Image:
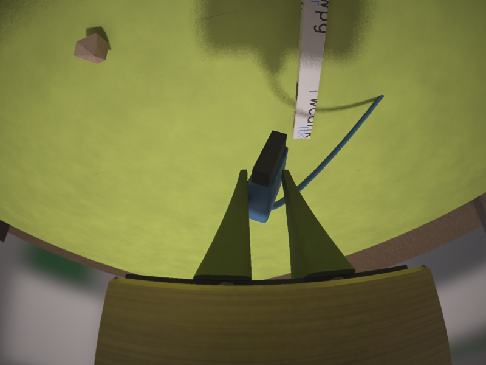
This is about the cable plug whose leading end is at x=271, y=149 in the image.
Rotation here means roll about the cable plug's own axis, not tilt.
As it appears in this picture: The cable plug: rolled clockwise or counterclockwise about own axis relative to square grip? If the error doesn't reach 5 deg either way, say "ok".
Clockwise
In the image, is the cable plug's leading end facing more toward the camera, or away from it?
Toward
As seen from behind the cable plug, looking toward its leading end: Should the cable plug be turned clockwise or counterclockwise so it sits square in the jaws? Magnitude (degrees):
Clockwise, 22 deg
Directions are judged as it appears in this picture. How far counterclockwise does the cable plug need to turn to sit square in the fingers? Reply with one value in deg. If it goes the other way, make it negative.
22
